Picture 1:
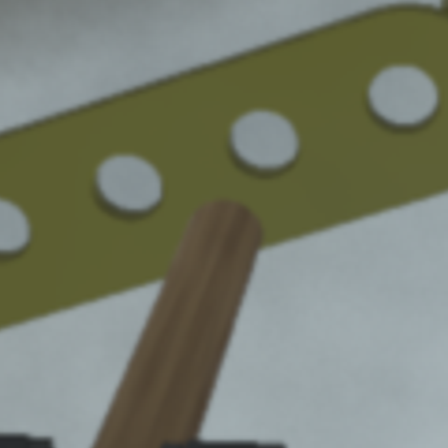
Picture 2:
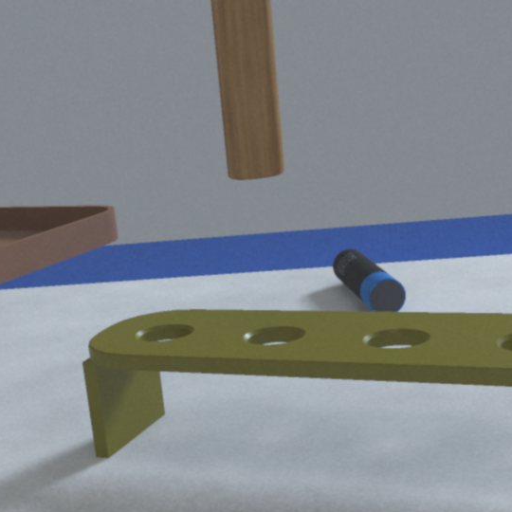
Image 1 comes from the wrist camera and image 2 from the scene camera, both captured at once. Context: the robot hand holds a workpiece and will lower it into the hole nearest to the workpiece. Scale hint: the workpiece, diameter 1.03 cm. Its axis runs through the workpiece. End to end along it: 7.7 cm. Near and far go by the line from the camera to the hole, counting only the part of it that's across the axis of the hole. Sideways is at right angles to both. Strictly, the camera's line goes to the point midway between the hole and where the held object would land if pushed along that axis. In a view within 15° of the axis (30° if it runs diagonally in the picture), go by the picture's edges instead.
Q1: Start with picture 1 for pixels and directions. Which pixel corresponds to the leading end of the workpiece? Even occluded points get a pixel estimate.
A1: (226, 231)

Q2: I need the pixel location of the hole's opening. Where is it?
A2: (262, 144)

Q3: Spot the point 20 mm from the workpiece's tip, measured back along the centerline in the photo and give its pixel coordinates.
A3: (196, 309)

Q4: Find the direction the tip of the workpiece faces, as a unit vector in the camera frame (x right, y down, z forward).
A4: [0.01, -0.37, 0.93]

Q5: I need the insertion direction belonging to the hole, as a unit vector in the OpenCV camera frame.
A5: [0.01, -0.37, 0.93]

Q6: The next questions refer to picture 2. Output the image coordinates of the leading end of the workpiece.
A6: (256, 175)

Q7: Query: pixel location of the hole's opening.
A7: (274, 335)

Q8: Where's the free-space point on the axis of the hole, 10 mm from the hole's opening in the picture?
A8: (269, 283)

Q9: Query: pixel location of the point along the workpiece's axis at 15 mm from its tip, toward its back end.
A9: (248, 90)

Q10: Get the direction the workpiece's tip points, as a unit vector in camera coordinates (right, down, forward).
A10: [0.11, 0.95, 0.29]

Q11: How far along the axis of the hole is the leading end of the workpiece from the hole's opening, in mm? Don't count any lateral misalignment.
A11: 30 mm

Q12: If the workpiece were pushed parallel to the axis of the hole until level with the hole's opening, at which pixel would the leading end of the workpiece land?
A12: (271, 336)

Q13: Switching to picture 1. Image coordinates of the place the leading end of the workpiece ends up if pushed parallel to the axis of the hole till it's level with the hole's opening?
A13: (261, 138)

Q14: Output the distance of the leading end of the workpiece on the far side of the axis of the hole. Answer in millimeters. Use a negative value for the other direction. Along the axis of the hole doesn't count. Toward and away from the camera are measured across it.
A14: -1

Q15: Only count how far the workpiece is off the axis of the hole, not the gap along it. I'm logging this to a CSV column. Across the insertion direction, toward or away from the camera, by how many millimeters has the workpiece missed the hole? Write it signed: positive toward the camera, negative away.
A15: 1

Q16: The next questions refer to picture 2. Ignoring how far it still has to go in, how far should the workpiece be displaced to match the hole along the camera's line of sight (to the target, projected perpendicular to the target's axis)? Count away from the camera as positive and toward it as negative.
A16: +1 mm

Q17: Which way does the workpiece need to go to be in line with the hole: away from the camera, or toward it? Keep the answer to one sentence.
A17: It needs to go away from the camera.
